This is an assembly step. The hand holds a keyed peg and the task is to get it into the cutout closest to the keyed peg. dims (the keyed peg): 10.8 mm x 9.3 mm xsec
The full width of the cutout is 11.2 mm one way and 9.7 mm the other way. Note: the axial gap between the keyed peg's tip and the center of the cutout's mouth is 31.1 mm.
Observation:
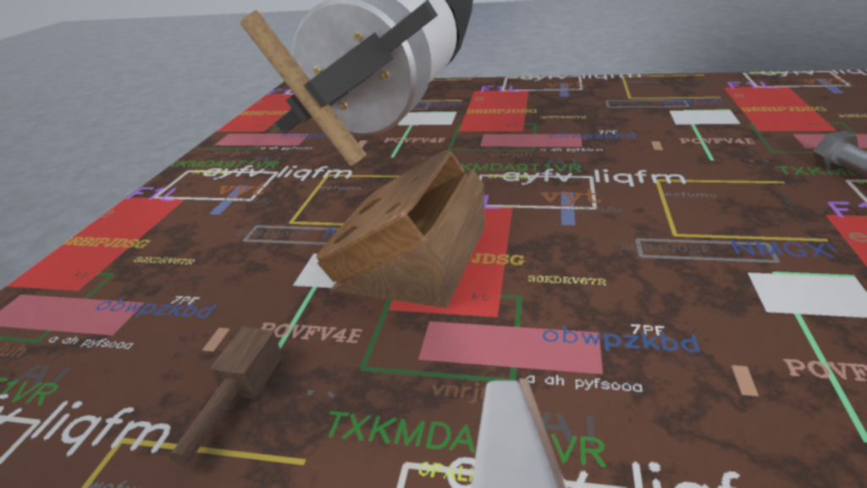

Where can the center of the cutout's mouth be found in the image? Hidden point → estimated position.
(392, 208)
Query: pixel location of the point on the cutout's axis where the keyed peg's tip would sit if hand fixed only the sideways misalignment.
(356, 161)
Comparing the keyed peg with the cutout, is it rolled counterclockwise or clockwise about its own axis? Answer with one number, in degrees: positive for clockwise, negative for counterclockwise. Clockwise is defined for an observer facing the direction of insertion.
-2
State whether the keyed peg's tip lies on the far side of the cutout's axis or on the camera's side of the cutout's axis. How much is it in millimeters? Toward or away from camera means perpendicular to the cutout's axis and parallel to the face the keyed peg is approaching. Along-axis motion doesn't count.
Hard to tell from this view: somewhere between 10.0 mm to the camera's side and 2.0 mm to the far side. A closer look or another angle would help.
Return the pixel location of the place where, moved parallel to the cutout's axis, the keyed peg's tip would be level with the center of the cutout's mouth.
(393, 208)
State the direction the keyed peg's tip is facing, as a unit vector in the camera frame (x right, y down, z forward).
[0.57, 0.76, 0.31]
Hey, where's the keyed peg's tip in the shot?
(357, 161)
